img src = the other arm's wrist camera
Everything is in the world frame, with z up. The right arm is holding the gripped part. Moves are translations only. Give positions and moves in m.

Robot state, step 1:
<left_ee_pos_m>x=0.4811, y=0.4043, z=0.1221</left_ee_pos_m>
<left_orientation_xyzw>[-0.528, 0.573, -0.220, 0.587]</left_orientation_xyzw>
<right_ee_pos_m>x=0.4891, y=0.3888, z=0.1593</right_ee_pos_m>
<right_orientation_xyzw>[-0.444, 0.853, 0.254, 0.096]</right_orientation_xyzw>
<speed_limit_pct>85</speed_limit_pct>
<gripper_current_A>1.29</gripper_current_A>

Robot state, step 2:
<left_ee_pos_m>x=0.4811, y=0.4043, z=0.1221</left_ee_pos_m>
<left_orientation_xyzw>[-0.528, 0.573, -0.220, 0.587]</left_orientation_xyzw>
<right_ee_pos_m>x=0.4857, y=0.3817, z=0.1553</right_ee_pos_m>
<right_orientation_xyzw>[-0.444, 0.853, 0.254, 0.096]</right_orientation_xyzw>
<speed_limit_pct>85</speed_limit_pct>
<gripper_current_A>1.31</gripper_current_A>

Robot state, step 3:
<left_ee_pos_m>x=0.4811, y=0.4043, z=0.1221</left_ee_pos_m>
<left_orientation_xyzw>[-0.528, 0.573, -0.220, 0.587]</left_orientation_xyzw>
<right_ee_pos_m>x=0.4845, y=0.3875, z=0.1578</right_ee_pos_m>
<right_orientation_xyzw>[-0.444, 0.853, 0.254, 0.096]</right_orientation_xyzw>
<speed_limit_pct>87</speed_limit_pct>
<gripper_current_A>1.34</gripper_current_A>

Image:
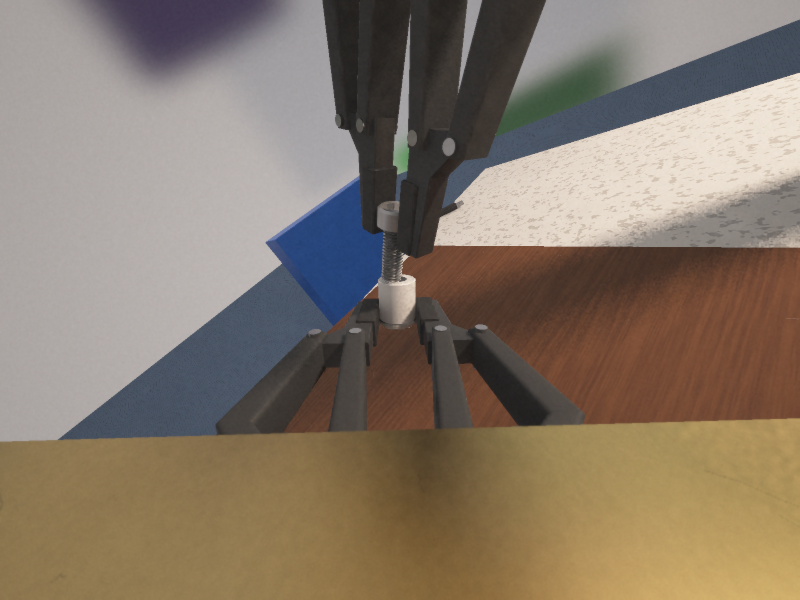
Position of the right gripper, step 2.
x=0.4857, y=0.3817, z=0.1553
